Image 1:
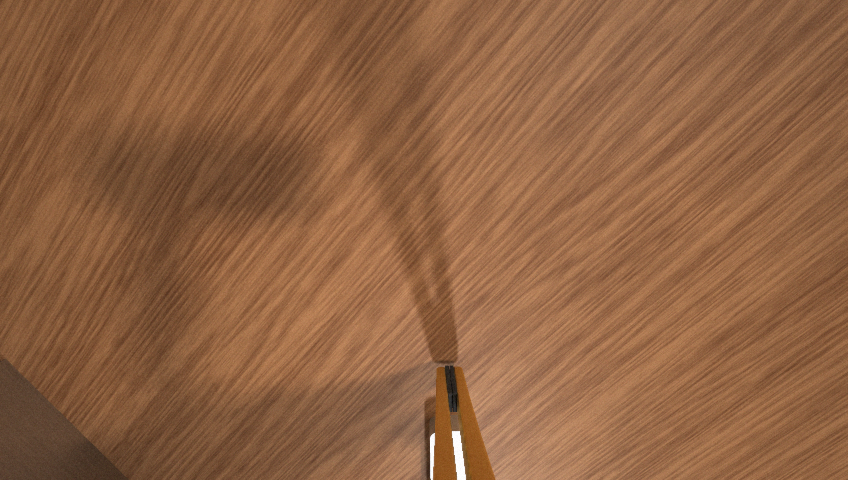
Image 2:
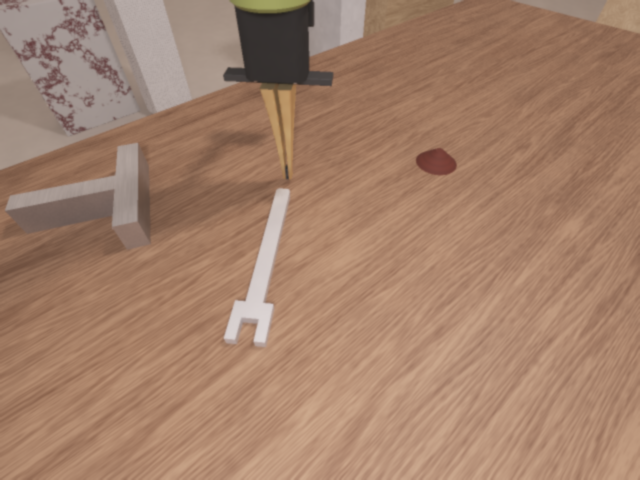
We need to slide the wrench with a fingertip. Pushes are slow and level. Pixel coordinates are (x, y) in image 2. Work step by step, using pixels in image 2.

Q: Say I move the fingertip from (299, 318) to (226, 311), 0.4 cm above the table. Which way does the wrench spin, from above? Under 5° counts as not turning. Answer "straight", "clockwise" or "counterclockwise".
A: Center of mass: (266, 261)
Looking along the push, its line passes 5.4 cm left of the center of mass.
Pushing on the left turns it clockwise.
Answer: clockwise
